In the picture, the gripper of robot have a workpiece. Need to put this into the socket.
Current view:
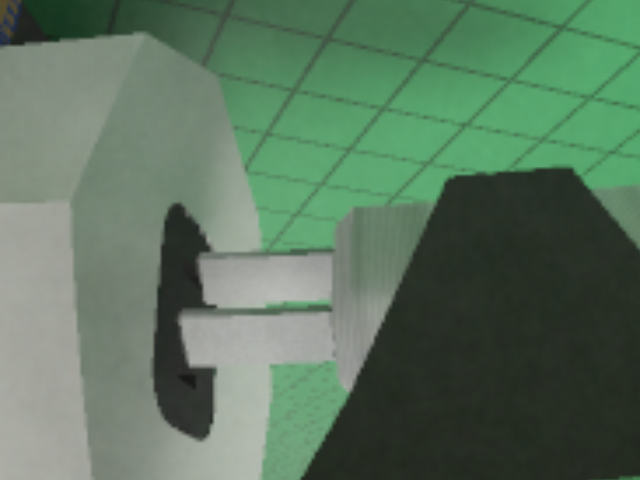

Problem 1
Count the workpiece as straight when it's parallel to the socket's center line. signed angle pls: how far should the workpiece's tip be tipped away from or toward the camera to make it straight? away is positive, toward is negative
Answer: +6.4°
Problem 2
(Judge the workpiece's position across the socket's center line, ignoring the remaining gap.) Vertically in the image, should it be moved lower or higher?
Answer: Lower
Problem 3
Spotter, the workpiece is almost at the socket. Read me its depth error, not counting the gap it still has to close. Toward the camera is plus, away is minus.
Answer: +4 mm
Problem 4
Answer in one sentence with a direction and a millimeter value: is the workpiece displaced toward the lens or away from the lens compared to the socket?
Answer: It is displaced 4 mm toward the lens.
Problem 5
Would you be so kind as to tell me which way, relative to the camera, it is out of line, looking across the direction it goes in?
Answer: Toward the camera
